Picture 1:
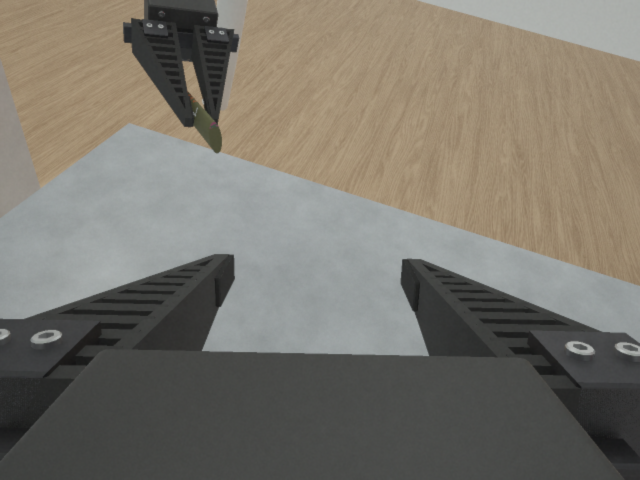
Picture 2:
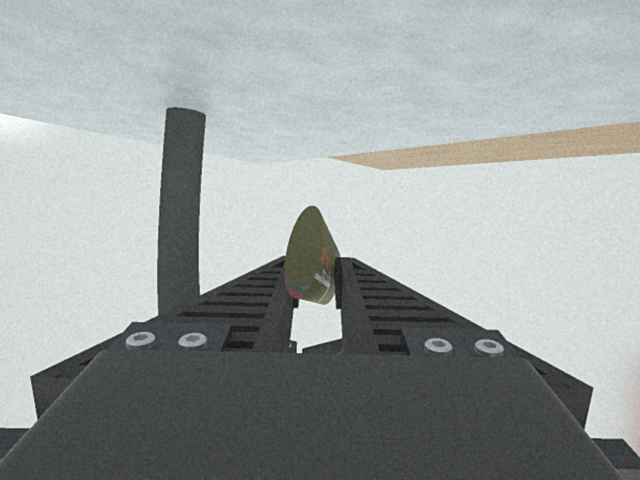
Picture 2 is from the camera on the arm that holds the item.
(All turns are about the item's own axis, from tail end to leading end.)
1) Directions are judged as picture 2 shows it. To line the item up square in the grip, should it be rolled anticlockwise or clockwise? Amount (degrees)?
anticlockwise, 10°
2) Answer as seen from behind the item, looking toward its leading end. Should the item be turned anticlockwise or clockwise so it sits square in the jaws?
anticlockwise
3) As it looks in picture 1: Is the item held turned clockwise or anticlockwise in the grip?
anticlockwise
